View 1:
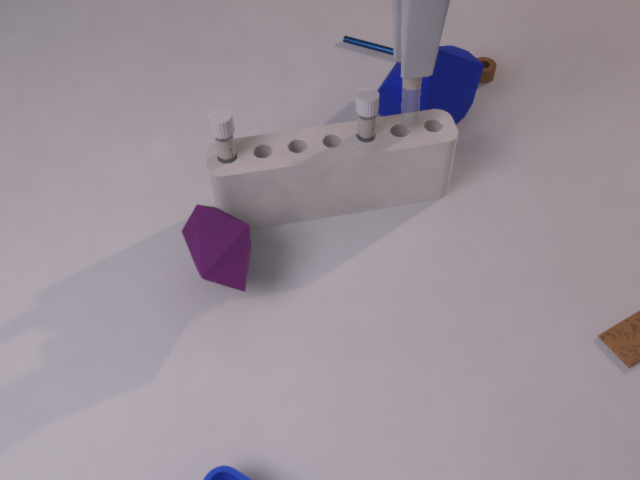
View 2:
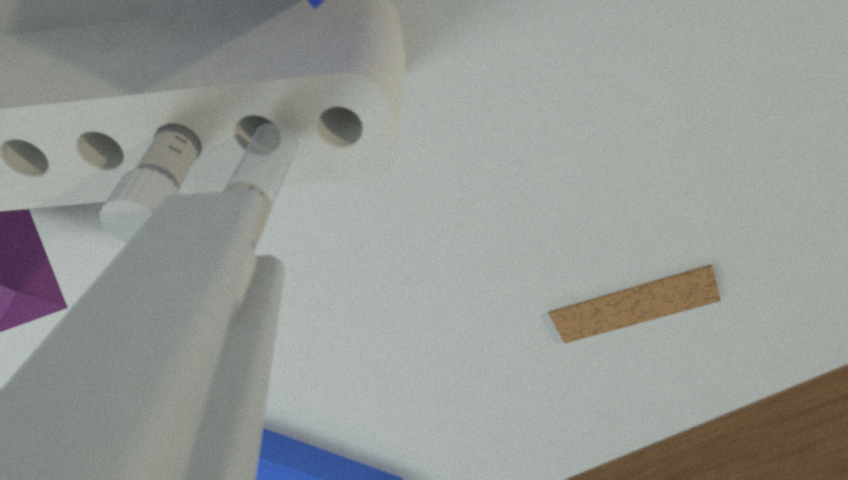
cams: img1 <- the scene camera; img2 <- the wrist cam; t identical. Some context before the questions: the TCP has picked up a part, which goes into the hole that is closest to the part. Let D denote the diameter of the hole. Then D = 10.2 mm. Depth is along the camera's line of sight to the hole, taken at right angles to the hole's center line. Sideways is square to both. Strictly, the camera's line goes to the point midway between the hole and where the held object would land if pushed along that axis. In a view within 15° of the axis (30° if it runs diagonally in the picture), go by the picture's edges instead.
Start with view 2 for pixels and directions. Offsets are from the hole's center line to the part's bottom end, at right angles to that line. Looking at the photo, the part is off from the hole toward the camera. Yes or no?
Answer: Yes
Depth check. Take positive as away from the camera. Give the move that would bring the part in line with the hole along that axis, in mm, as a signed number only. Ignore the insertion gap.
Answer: +3.3
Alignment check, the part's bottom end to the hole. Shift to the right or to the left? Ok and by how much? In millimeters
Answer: 4.1 mm left
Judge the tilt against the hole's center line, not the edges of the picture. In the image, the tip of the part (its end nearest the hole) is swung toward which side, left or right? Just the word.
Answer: right
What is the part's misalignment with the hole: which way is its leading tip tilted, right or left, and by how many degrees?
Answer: Right, 3.1 degrees
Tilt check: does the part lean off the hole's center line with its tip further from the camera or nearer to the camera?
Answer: Further
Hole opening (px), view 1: (399, 130)
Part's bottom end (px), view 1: (409, 123)
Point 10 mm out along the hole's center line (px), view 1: (401, 116)
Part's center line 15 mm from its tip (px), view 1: (410, 100)
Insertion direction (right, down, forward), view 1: [0.02, 0.63, 0.78]
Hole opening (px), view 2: (258, 135)
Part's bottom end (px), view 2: (276, 140)
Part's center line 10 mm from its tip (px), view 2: (265, 163)
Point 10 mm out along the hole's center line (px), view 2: (247, 161)
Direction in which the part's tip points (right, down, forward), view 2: [0.04, -0.61, 0.79]
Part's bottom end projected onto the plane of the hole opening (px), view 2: (280, 131)
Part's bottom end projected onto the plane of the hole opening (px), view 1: (408, 128)
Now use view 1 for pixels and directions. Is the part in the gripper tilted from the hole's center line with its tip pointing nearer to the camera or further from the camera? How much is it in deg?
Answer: 4.2° nearer
